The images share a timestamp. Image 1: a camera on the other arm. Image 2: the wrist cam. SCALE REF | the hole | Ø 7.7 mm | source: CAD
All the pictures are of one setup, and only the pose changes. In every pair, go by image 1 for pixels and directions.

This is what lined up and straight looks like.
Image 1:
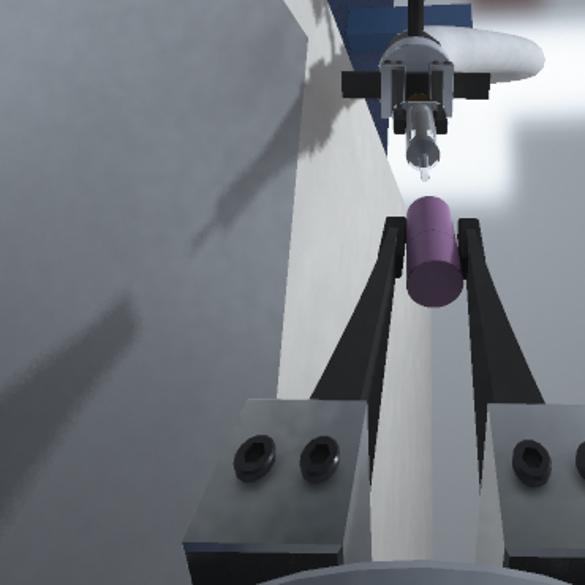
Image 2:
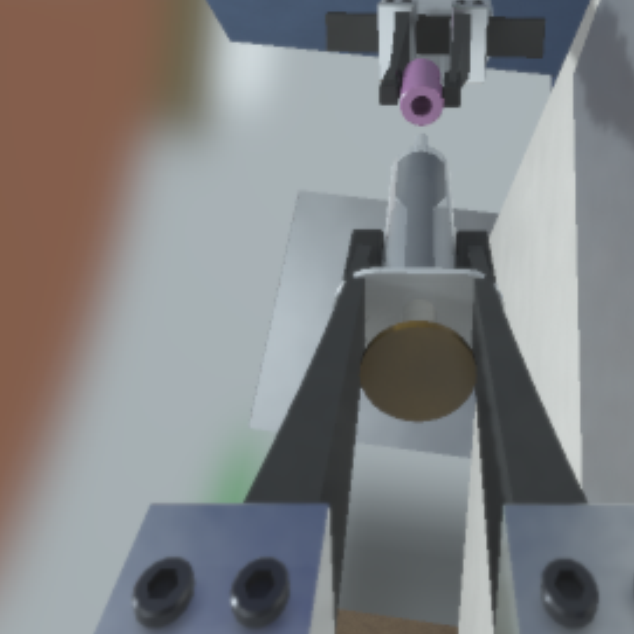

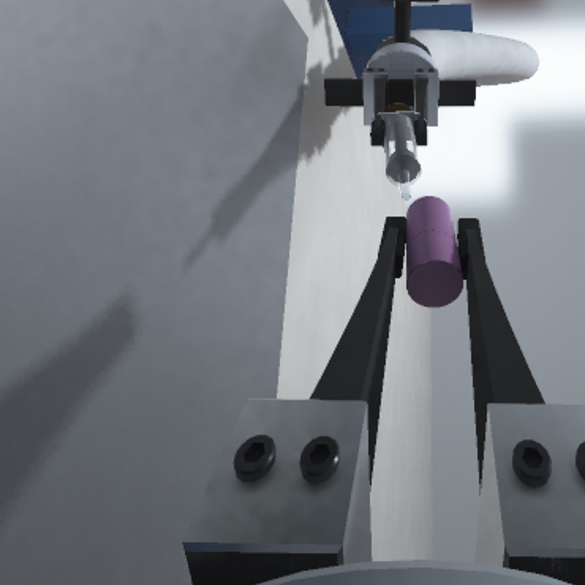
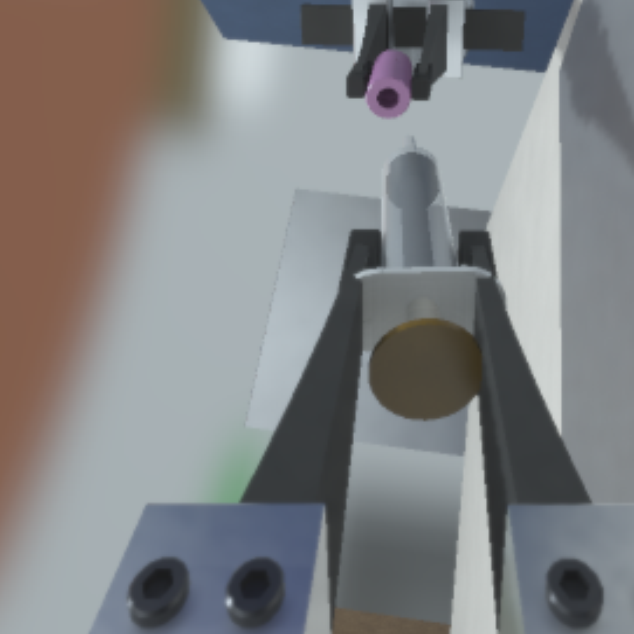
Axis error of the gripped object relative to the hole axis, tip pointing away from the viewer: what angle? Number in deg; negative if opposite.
1
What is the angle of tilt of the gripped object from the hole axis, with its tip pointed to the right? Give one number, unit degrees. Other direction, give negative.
3
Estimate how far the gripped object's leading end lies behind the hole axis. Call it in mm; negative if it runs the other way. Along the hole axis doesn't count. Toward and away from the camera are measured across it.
4.9
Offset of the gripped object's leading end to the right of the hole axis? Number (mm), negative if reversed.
-7.8
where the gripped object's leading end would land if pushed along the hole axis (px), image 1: (406, 229)

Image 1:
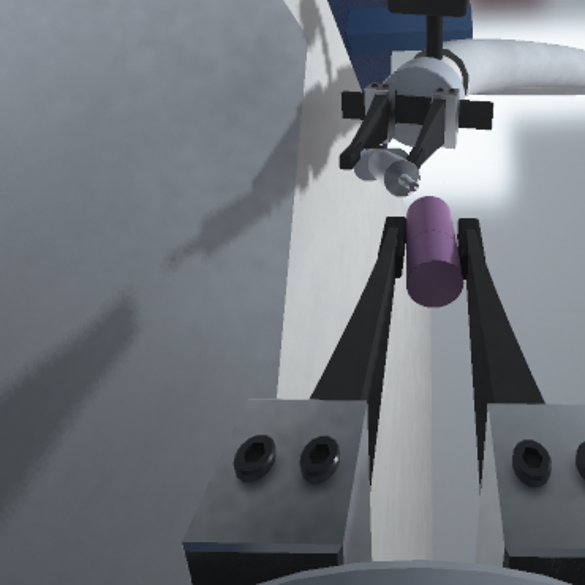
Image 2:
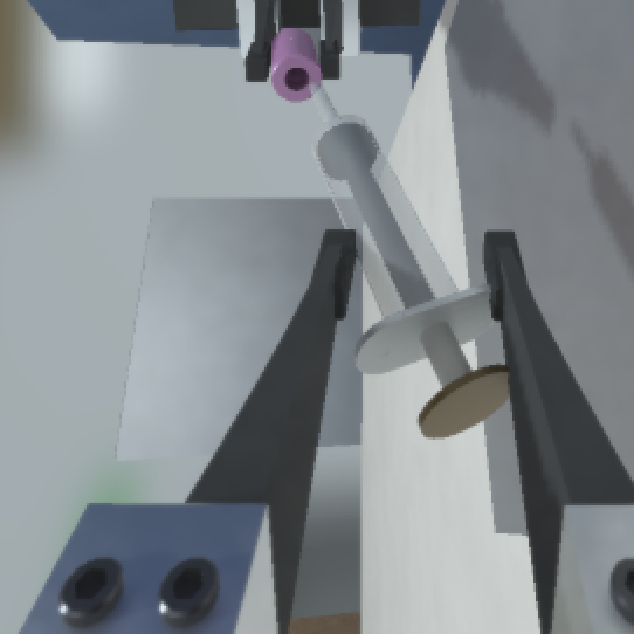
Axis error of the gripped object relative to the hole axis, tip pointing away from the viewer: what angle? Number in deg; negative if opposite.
-17
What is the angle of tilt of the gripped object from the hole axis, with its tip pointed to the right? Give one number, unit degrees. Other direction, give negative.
13
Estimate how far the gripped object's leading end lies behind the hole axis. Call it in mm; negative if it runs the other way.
-2.9
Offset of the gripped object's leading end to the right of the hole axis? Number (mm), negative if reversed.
-4.5
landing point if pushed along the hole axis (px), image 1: (414, 208)

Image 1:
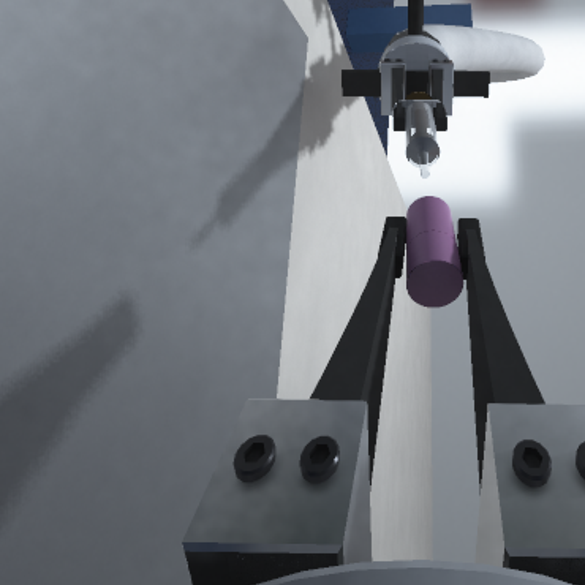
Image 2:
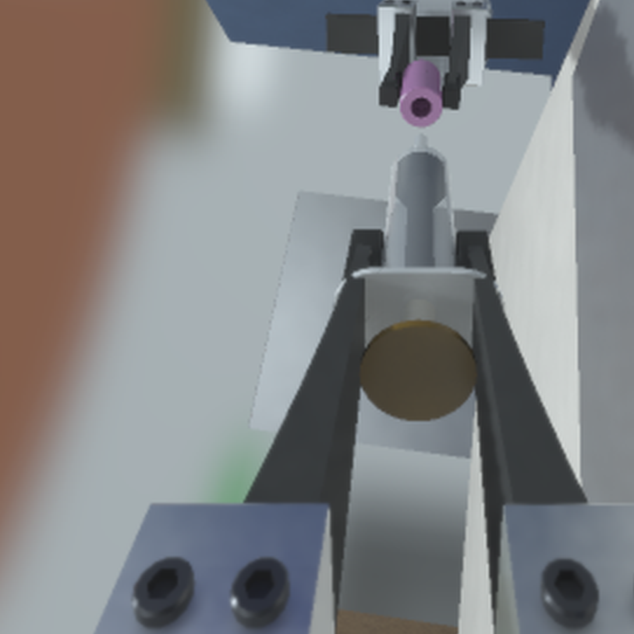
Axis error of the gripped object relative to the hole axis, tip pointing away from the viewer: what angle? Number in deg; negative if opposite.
0
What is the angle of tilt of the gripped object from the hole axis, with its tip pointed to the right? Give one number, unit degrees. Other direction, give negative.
0
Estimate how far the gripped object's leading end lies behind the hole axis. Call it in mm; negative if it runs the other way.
-0.9
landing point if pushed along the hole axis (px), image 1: (428, 213)

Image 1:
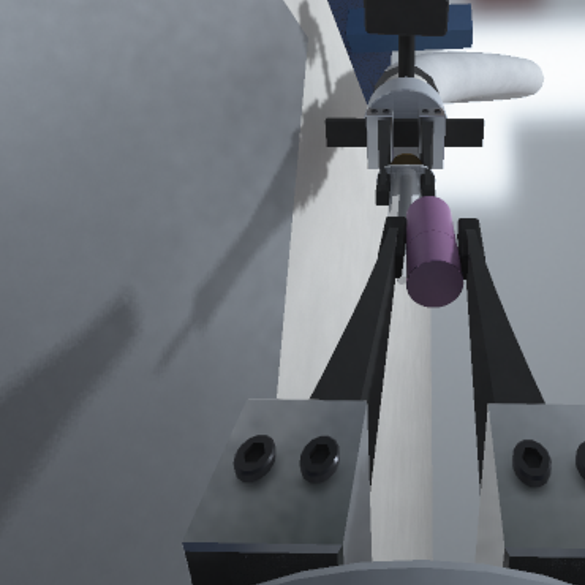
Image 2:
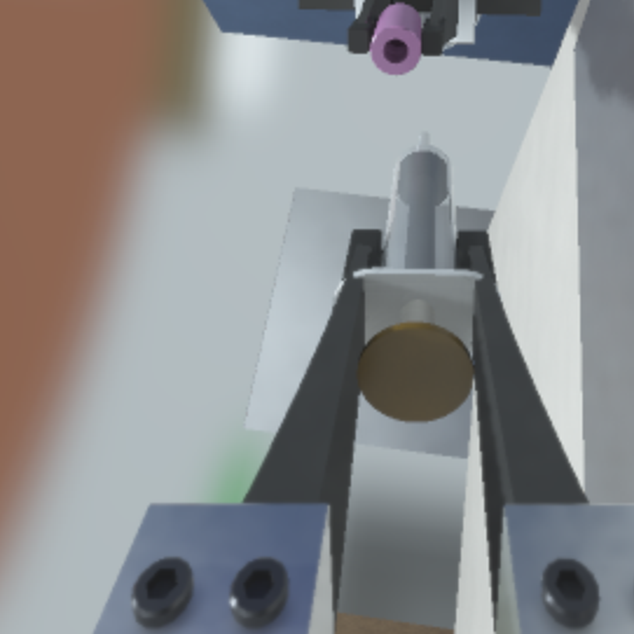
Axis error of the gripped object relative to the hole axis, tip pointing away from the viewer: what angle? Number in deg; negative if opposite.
0
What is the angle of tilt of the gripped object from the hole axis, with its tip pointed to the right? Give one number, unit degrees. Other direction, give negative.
-1
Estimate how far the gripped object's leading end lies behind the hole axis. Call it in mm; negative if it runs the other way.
26.7
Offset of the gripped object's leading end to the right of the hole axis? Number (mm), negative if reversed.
-10.0
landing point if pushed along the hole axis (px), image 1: (402, 282)
